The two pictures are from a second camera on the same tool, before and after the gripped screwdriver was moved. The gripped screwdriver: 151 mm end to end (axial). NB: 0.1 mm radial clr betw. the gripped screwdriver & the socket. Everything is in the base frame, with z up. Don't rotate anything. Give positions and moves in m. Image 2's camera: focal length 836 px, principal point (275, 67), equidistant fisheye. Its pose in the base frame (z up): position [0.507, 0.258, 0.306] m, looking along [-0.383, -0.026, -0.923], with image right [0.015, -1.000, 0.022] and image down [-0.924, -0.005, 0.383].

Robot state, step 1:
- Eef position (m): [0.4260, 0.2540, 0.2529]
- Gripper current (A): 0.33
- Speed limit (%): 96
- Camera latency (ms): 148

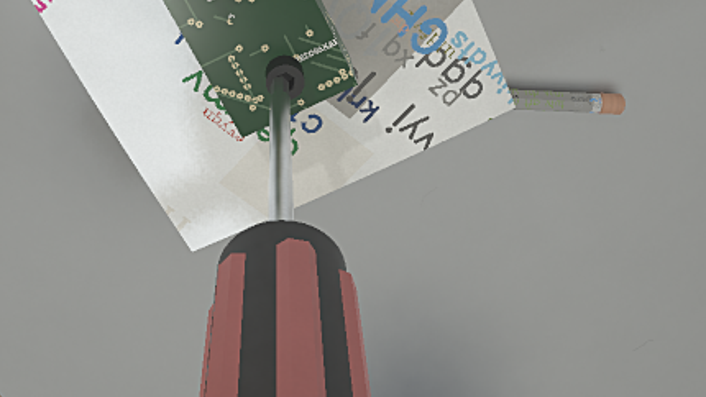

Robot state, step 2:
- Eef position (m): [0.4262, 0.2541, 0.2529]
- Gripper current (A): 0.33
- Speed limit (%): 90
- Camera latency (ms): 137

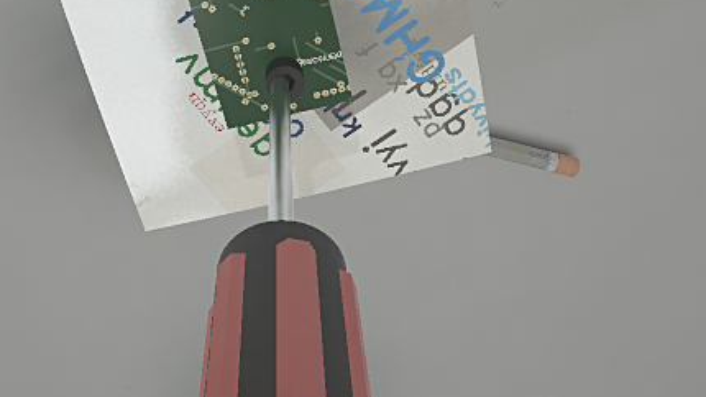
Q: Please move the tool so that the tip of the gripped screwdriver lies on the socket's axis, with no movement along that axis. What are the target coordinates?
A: [0.4259, 0.2527, 0.2529]
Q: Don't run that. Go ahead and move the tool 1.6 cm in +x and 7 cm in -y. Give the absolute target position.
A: [0.4422, 0.1841, 0.2529]
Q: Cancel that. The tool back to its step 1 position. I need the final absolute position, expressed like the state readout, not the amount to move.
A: [0.4260, 0.2540, 0.2529]
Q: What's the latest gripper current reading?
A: 0.33 A
